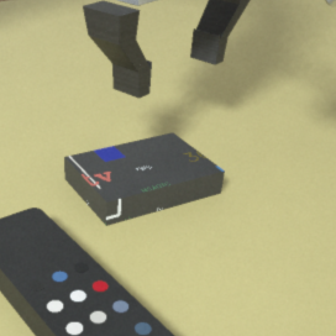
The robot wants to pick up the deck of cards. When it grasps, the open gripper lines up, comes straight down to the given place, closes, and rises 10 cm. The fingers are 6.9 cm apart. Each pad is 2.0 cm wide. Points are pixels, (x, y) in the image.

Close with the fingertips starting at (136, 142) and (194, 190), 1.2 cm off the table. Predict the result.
It's held firmly, and lifts cleanly.
